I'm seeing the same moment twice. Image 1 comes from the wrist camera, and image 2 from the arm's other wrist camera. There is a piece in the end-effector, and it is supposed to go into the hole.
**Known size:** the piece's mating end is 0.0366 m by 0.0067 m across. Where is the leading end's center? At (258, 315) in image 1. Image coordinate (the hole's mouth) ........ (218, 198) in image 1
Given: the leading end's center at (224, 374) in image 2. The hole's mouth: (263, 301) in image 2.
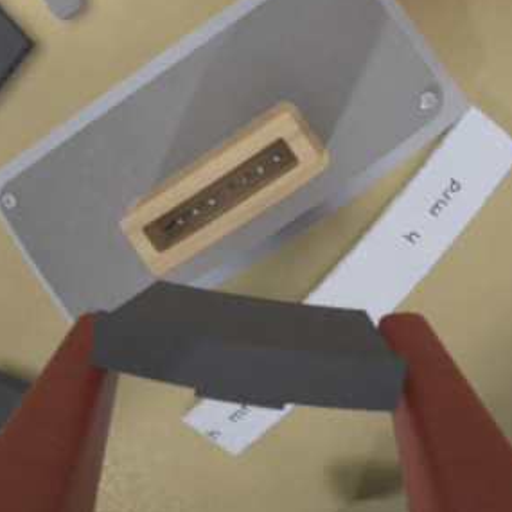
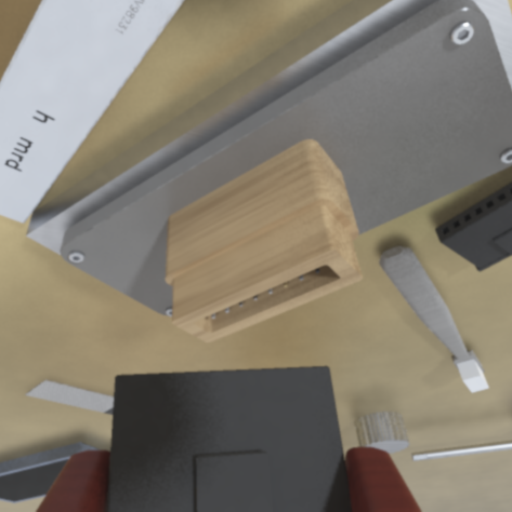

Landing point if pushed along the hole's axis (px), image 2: (218, 262)
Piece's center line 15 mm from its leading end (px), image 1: (252, 339)
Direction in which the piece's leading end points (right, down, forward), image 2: [-0.08, -0.85, 0.52]
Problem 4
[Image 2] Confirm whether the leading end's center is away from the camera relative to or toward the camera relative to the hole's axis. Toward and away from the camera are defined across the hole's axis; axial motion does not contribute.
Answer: Toward
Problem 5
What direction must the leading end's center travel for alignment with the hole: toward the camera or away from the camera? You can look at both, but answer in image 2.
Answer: Away
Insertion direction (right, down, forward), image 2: [-0.07, -0.75, 0.65]
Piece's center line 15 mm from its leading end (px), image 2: (229, 470)
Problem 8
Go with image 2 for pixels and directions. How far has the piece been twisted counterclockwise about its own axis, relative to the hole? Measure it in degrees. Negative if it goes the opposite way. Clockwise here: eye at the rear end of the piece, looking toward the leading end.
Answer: -42
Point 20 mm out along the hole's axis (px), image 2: (273, 385)
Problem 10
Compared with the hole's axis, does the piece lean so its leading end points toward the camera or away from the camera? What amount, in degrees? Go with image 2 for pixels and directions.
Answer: 10° toward
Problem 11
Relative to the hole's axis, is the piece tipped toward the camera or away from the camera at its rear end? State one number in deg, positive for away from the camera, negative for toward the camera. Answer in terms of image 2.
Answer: 10
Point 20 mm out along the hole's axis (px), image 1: (204, 219)
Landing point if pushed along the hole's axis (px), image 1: (264, 271)
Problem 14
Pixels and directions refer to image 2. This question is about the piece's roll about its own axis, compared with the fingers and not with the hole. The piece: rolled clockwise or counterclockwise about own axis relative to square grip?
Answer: Clockwise
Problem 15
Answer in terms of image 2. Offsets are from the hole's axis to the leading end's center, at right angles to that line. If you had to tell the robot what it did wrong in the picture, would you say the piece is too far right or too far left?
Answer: I'd say it's too far left.
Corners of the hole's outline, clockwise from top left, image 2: (192, 323), (326, 263), (341, 278), (210, 333)
